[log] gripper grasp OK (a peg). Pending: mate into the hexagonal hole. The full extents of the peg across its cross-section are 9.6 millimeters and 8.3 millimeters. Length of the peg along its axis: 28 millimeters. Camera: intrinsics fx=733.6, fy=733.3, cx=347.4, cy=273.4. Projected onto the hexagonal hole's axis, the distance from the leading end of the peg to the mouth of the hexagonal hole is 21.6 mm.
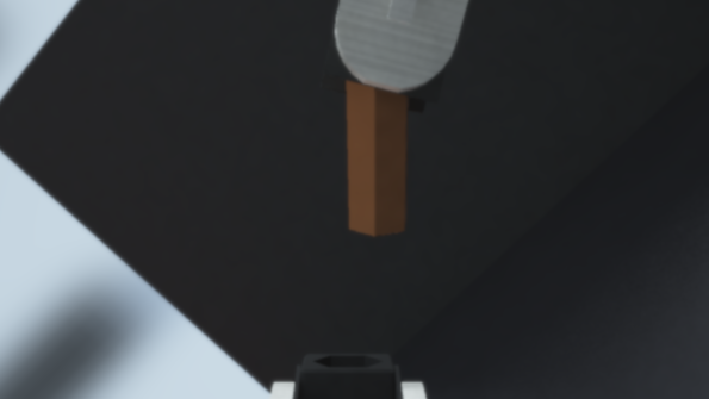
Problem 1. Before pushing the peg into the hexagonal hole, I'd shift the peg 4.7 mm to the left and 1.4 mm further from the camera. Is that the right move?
No. Tilt the peg's tail end 21 degrees further from the camera, pivoting on its tip. Twist it 22 degrees clockwise, as seen from its tail end. Then make that move, and slide it straight in.
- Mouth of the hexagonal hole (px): [347, 361]
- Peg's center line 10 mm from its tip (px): [378, 162]
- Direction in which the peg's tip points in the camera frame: [0.02, 0.90, 0.44]
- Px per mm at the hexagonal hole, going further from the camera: 1.3
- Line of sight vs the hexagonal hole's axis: 78 degrees
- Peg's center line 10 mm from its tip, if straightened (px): [378, 159]
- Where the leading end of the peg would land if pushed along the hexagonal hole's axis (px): [377, 363]
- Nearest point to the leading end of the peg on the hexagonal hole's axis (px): [347, 224]
